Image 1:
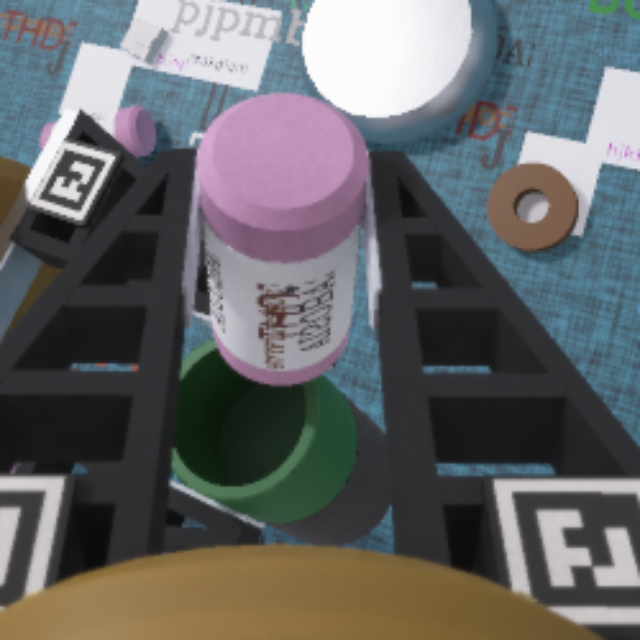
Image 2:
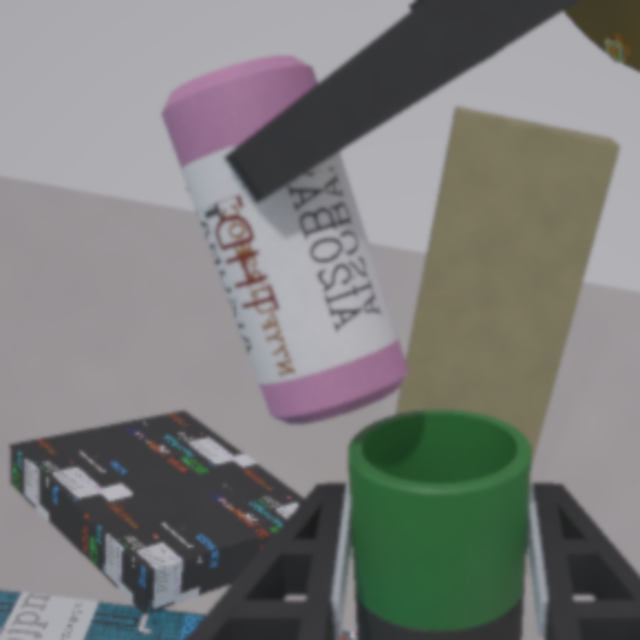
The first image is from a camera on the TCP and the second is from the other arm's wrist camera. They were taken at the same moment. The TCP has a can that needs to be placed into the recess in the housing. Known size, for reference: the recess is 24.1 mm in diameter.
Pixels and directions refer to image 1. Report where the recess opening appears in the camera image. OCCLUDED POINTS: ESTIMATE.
(236, 412)
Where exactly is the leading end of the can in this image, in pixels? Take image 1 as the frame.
(281, 328)
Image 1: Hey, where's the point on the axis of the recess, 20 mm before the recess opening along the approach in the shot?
(191, 381)
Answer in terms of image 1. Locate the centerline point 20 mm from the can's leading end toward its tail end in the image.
(281, 264)
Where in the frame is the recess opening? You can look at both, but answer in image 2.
(439, 446)
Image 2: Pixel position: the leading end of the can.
(343, 403)
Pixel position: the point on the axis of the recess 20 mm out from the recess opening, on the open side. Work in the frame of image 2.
(439, 321)
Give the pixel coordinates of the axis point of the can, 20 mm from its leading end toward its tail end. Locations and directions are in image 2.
(300, 276)
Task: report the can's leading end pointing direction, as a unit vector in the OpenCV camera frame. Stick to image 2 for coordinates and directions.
[0.29, 0.91, 0.28]
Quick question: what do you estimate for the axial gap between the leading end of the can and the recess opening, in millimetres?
5.5
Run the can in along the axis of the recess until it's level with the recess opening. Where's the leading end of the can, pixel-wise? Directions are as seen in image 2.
(345, 436)
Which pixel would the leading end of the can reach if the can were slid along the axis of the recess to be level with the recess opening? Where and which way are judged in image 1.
(291, 337)
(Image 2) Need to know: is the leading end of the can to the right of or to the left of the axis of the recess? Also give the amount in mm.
14.6 mm left
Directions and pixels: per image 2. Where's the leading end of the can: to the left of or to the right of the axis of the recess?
Left
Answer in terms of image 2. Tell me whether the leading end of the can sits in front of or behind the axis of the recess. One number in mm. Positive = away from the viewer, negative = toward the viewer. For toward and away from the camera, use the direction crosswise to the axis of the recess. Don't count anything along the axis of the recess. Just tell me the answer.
4.2
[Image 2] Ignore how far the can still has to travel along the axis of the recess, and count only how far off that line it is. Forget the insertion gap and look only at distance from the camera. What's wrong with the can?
Too far from the camera.
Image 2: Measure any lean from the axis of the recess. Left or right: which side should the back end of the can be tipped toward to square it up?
Right
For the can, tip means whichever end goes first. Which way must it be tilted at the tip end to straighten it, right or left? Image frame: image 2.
left
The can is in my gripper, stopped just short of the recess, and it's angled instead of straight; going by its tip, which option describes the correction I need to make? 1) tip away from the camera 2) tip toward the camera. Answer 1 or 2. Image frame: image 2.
1
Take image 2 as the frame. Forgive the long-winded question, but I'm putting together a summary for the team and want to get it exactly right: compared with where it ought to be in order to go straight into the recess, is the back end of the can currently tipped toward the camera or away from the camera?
Away
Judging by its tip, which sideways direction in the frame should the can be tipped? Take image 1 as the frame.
Right
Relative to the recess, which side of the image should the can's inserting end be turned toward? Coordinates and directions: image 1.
Right
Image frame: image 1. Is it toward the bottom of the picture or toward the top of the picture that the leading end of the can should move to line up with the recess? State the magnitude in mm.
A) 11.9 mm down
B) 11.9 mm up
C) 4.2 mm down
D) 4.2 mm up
A
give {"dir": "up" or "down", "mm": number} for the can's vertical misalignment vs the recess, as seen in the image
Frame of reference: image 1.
{"dir": "up", "mm": 11.9}
